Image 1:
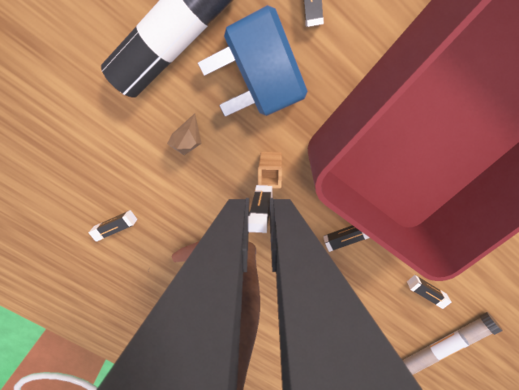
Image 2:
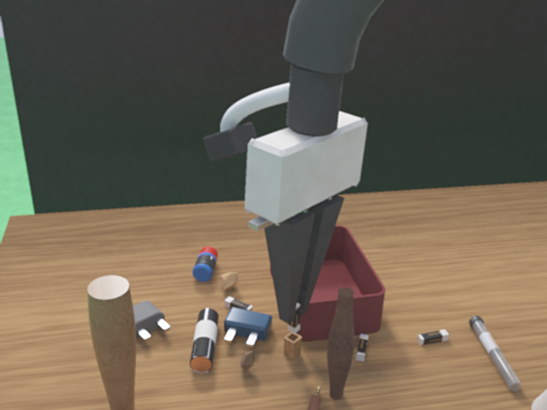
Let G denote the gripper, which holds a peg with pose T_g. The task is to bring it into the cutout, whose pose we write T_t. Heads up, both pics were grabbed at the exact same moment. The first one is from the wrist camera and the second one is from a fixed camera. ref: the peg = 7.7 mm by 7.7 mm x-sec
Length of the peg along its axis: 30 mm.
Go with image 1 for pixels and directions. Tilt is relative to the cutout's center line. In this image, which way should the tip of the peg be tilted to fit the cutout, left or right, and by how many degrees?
Left, 3 degrees
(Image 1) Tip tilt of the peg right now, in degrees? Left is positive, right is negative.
-3°
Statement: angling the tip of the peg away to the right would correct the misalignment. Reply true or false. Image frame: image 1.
false
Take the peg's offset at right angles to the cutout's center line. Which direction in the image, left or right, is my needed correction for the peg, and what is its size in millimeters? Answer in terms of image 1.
Right, 2.4 mm
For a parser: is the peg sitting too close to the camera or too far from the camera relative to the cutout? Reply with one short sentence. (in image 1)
It is too far from the camera.
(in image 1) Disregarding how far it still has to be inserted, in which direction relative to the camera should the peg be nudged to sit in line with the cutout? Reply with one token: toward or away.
toward
